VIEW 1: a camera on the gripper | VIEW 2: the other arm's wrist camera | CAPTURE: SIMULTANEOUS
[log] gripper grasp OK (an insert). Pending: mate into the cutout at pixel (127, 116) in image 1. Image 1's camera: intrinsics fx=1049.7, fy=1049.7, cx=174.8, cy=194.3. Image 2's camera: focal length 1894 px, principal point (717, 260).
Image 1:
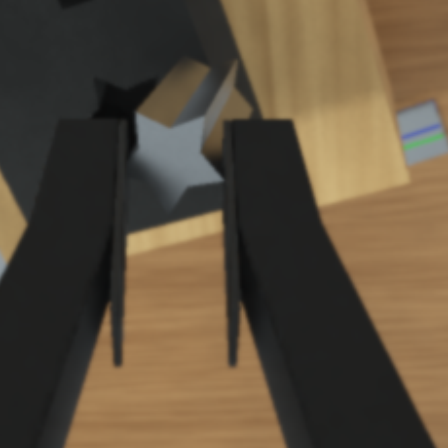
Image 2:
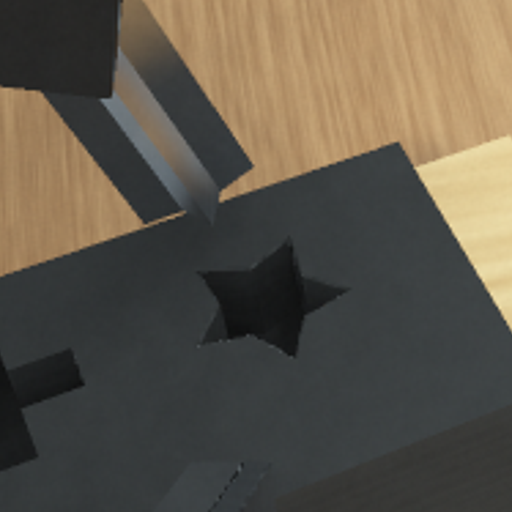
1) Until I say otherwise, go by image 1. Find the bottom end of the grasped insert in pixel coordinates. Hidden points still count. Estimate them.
(209, 93)
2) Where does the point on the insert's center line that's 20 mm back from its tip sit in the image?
(191, 122)
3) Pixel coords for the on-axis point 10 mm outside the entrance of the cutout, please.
(119, 146)
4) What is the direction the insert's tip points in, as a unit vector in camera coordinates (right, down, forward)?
[0.16, -0.30, 0.94]
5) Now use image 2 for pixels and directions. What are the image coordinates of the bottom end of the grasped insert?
(193, 182)
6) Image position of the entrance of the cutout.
(265, 298)
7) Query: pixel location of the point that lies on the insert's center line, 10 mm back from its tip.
(154, 128)
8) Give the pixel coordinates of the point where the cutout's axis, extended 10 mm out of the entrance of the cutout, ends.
(252, 238)
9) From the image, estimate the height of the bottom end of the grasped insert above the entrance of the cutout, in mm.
4.9
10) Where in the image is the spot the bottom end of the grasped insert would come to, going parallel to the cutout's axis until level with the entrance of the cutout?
(201, 211)
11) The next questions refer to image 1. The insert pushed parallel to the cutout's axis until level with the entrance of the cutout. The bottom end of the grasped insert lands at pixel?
(211, 79)
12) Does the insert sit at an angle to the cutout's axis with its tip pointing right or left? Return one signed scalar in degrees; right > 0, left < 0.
7
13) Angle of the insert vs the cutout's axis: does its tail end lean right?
No
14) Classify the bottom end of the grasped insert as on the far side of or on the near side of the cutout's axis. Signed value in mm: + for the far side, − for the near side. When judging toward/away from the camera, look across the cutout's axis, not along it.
-9.7
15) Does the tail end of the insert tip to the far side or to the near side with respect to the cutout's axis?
Near side
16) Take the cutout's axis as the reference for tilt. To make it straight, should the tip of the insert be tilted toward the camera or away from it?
The tip should be tilted 14° toward the camera.
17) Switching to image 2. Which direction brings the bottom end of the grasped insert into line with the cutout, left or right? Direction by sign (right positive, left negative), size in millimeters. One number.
4.7
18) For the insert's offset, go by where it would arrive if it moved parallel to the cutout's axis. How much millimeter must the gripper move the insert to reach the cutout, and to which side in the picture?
4.7 mm to the right
